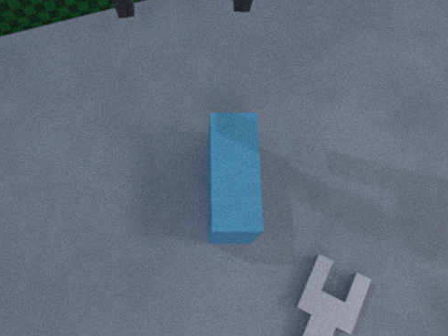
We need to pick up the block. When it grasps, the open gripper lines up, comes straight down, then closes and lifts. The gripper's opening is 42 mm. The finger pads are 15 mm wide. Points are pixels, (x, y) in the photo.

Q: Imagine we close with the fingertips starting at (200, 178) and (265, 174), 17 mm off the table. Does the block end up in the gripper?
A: Yes
